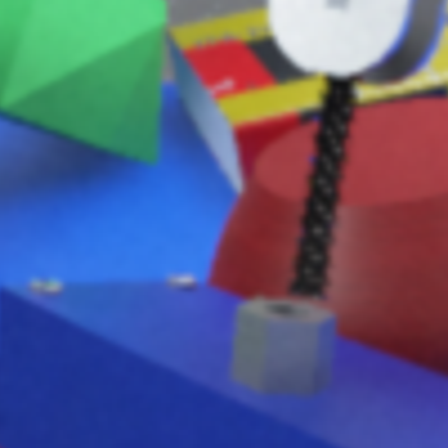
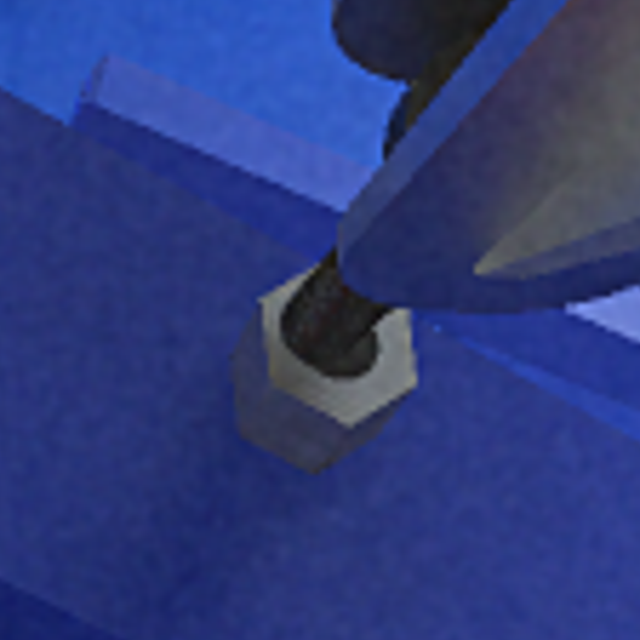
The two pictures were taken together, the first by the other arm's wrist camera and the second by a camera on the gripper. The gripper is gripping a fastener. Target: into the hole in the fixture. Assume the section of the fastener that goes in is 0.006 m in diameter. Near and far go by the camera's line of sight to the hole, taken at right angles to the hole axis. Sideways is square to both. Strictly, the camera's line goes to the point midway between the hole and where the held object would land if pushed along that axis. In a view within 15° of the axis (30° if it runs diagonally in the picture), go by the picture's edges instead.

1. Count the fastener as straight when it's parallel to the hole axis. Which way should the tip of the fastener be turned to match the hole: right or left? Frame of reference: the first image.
Right
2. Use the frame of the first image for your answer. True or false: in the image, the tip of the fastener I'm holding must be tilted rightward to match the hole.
True
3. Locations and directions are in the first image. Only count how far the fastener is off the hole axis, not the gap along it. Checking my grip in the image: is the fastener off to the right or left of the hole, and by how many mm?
Right, 2.4 mm
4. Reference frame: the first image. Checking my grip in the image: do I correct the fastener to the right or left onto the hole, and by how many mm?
Left, 2.4 mm
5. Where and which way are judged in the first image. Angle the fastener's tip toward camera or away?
away
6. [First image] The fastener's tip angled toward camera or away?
toward
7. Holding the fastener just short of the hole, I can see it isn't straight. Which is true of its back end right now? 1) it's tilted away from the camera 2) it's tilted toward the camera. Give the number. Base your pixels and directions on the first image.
1
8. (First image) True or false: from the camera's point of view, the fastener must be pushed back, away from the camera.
True
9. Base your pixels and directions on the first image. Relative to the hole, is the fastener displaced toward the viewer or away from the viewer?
Toward the viewer
